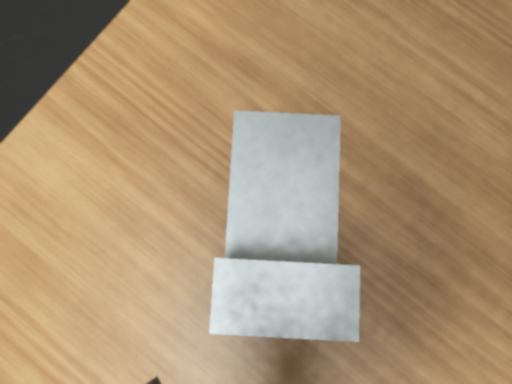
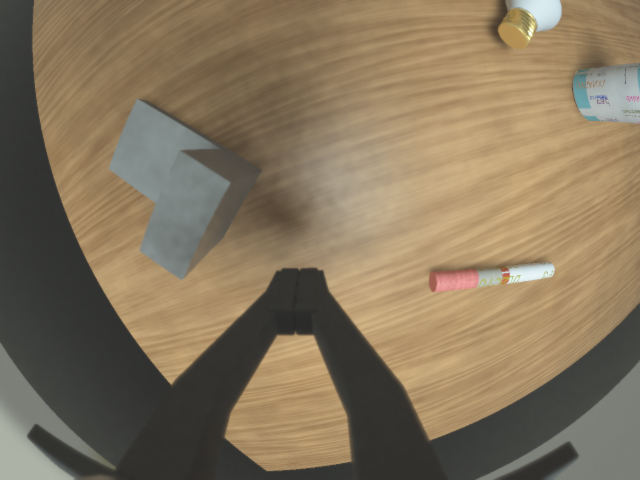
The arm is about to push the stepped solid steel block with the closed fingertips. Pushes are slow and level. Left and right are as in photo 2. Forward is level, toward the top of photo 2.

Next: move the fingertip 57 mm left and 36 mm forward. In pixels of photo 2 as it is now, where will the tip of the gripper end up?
(186, 213)

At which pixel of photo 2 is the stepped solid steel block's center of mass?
(187, 185)

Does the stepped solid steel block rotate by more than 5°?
No.

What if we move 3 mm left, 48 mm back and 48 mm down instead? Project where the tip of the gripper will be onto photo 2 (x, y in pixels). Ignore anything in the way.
(302, 305)

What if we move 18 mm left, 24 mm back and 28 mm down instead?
(276, 292)

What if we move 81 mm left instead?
(162, 275)

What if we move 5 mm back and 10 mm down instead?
(301, 278)

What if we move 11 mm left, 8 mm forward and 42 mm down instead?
(286, 238)

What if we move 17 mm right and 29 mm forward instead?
(335, 223)

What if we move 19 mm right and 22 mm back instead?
(336, 313)
